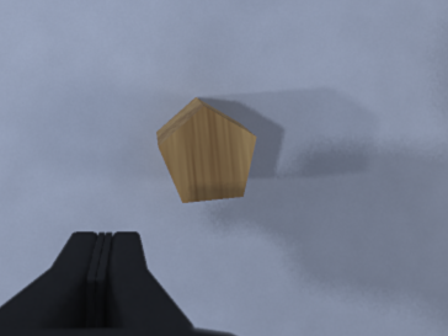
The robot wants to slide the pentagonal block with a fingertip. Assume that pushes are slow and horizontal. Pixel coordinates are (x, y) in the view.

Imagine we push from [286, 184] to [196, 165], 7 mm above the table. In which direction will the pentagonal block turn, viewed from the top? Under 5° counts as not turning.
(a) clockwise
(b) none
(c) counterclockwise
a
